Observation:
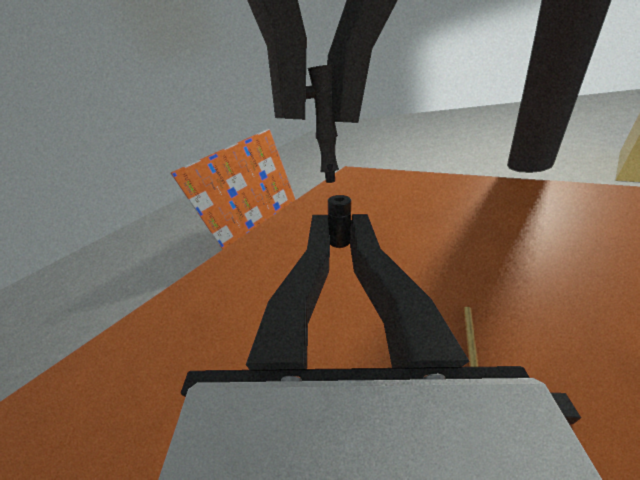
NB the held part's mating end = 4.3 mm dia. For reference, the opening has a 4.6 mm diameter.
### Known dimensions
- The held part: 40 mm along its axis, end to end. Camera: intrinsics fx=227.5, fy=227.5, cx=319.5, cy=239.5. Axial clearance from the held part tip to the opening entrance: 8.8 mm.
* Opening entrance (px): (339, 199)
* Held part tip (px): (330, 181)
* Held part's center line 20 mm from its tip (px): (326, 131)
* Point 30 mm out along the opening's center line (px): (339, 126)
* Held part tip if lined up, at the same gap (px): (339, 180)
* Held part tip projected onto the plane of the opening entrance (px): (330, 200)
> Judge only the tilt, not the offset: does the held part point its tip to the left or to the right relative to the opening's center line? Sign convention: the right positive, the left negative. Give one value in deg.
4
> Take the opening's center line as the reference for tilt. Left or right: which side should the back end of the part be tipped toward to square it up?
Right
